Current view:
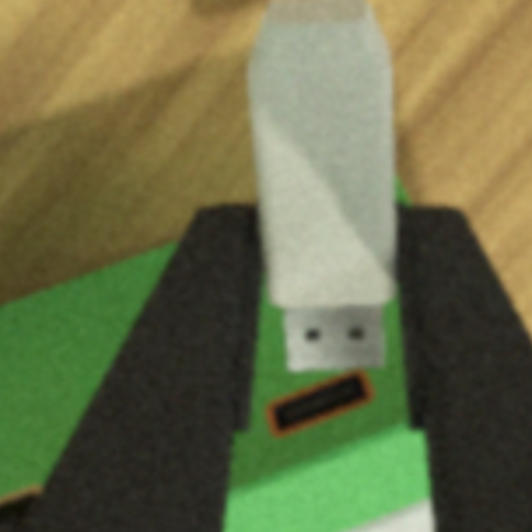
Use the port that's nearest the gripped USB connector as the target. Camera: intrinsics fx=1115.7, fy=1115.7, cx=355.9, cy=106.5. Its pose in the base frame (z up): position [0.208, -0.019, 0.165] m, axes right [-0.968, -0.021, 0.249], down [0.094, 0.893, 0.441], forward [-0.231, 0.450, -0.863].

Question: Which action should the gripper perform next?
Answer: Swing the gripped USB connector's back end 13° left, pivoting on its tip. Twist it 13° counterclockwise, as seen from its back end. Shift the gripped USB connector 4.0 mm left and 3.9 mm away from the camera. Then slide it straight in.

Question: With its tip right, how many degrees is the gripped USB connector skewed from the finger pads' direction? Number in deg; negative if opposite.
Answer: 3

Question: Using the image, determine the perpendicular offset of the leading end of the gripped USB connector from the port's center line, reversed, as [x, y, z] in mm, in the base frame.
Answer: [3.9, 1.1, -3.8]

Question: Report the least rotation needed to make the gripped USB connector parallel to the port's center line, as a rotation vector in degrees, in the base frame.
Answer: [1, 0, 13]

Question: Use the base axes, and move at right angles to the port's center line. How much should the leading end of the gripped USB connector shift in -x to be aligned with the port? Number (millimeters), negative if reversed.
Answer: -3.9

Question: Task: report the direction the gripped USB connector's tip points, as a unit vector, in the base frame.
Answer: [-0.06, 1.00, -0.01]

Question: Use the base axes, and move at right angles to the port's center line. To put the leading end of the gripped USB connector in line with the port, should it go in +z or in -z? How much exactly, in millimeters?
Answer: 3.8 mm -z
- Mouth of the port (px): (319, 402)
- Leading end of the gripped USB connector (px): (336, 358)
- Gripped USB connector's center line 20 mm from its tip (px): (329, 227)
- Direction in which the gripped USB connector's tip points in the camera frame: [0.03, 0.88, 0.47]
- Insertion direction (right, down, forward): [0.25, 0.83, 0.50]
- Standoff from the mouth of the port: 9.5 mm
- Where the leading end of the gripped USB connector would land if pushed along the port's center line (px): (355, 410)
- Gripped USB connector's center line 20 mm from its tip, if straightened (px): (292, 236)
